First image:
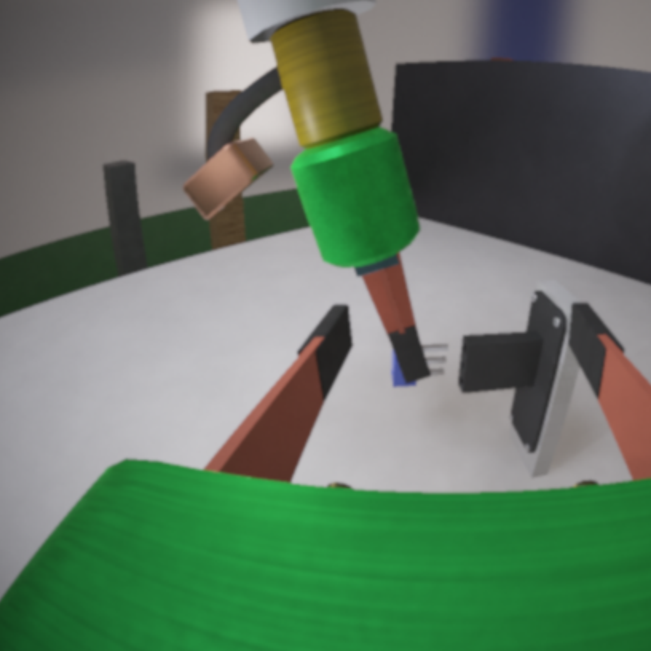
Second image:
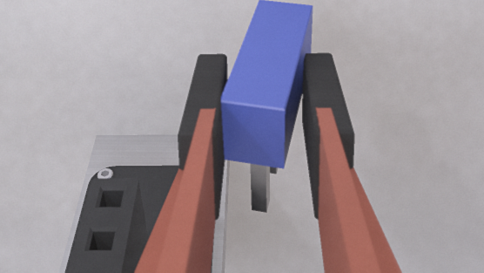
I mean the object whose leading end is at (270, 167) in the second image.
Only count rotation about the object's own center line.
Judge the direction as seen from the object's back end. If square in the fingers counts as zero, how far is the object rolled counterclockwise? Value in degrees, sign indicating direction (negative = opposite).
-12
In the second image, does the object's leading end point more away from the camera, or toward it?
Away
